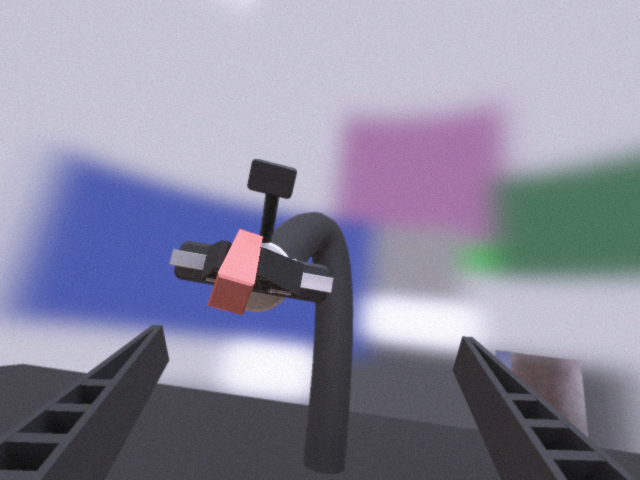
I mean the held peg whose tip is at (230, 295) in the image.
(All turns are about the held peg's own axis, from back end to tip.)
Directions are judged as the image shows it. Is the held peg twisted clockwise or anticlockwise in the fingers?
Clockwise
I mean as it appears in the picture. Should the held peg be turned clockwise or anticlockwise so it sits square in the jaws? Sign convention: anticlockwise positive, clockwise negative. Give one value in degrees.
+9
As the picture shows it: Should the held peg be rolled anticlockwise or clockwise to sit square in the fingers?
Anticlockwise
